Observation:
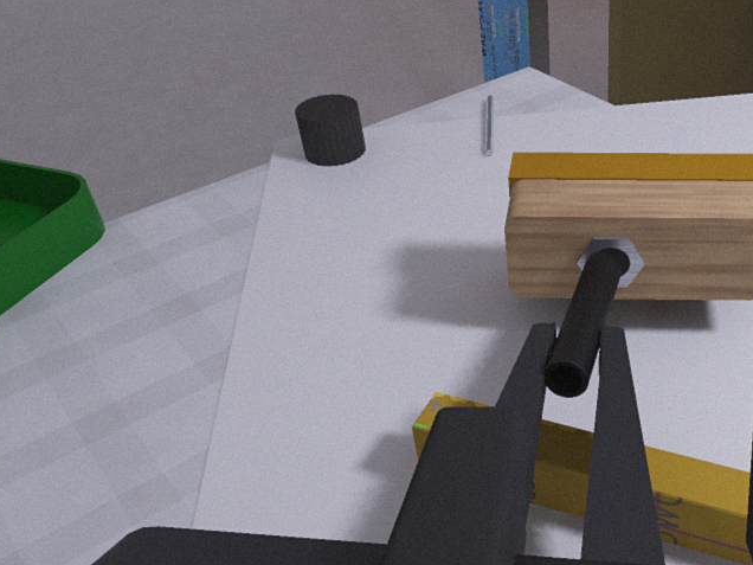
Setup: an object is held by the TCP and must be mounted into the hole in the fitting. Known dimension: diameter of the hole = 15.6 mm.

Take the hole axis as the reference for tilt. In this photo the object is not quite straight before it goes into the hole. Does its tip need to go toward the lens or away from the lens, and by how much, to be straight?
Toward the lens, 7.7°
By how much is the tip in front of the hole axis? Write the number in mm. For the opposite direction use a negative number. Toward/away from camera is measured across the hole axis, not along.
-1.2
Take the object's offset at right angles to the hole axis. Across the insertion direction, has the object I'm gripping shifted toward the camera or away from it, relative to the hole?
It has shifted away from the camera.
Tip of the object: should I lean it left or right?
Left.
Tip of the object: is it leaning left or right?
Right.
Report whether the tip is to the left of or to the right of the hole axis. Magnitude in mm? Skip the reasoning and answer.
left, 3.0 mm
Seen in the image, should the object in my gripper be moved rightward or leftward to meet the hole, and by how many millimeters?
Rightward, 3.0 mm
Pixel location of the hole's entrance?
(610, 263)
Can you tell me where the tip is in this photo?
(603, 268)
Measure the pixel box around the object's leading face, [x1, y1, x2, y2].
[584, 251, 621, 284]
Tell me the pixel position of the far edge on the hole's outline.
(610, 279)
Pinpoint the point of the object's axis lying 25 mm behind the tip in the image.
(592, 299)
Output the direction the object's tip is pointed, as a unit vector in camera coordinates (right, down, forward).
[0.19, -0.50, 0.84]
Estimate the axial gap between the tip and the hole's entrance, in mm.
1.7 mm
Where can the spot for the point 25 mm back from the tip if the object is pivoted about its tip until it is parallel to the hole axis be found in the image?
(602, 307)
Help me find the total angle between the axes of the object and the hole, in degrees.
11.6 deg
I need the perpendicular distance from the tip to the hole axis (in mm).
3.2 mm
